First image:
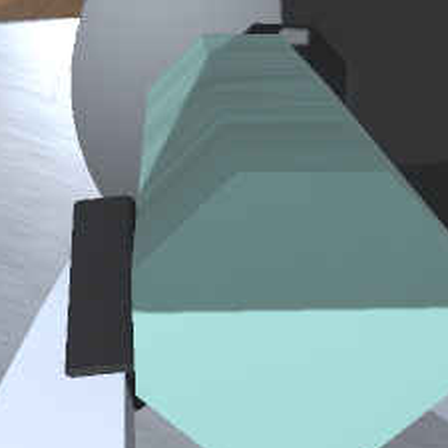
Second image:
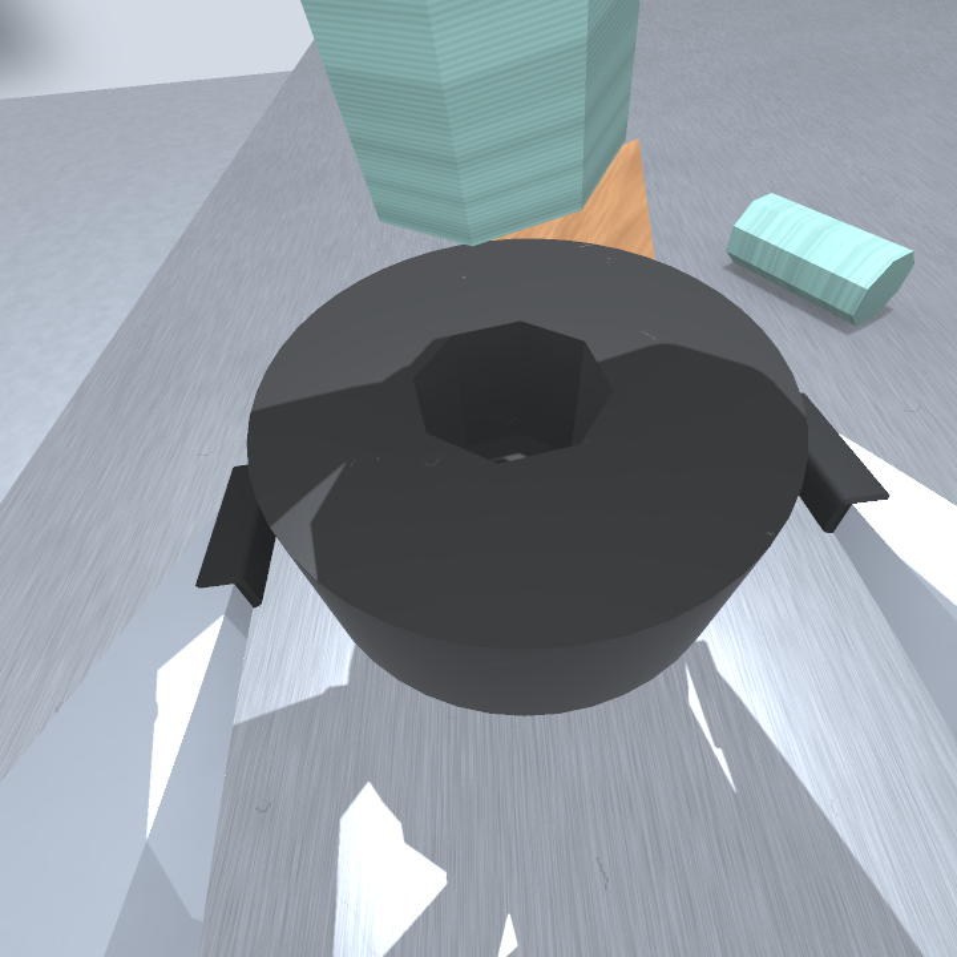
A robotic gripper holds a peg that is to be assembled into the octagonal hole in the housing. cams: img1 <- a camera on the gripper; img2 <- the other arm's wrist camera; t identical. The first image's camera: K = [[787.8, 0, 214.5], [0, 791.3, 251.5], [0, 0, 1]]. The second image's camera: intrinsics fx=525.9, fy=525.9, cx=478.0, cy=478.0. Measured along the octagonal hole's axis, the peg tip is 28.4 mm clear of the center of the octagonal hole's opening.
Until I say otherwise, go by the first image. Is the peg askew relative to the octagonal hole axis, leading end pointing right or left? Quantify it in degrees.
8.4° left
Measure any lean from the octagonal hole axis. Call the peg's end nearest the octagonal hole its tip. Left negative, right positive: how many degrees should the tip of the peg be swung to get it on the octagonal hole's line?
8.4°
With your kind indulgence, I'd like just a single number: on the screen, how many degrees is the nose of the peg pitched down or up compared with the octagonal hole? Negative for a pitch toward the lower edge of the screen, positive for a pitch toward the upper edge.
+7.4°
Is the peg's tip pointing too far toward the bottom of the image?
No
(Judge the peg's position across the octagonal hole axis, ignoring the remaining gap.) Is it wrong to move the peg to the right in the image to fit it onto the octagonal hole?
No
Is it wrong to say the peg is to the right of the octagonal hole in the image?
Yes
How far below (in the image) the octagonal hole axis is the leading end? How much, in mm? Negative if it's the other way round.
0.3
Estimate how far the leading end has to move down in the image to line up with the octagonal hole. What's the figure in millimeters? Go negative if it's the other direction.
-0.3
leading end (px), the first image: x=238, y=126
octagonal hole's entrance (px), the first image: x=280, y=101
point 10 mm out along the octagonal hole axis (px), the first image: x=280, y=108
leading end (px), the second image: x=487, y=150
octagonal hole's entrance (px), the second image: x=510, y=384
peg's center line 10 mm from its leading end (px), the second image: x=472, y=38
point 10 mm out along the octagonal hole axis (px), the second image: x=509, y=326
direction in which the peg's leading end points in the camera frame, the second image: [0.14, 0.44, 0.89]
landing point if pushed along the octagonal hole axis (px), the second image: x=496, y=359
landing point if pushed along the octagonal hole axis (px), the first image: x=248, y=103
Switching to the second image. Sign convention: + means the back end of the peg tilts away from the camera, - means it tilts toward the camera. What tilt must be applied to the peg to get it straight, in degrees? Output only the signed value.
+10.2
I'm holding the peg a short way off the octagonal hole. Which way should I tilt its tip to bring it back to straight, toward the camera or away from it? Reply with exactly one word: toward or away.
toward
